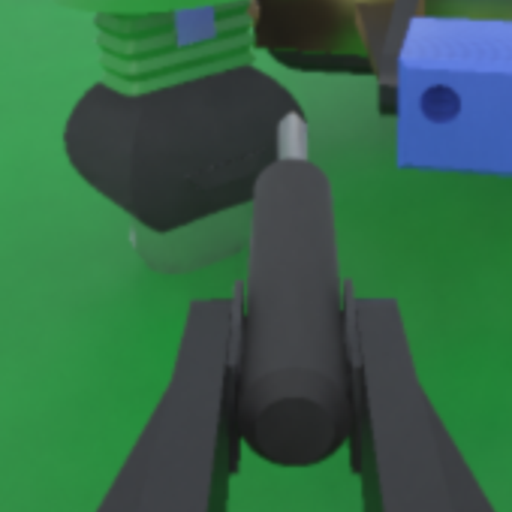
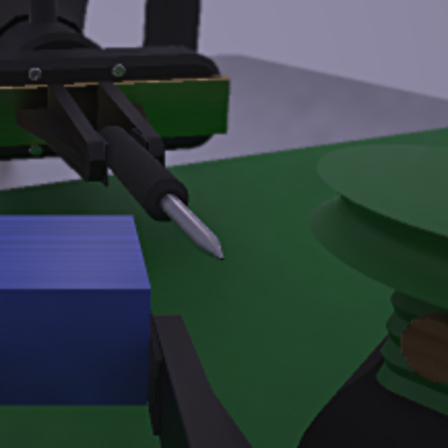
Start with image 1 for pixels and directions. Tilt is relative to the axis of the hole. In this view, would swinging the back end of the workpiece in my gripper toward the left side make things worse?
No
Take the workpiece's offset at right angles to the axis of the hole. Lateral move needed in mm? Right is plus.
24.9 mm
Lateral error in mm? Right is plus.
-24.9 mm
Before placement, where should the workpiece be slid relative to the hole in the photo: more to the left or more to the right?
It should be slid more to the right.
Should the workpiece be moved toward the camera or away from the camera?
toward the camera
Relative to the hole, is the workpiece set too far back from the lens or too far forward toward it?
Too far back from the lens, 11.6 mm.
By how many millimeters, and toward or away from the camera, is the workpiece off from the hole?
11.6 mm away from the camera.
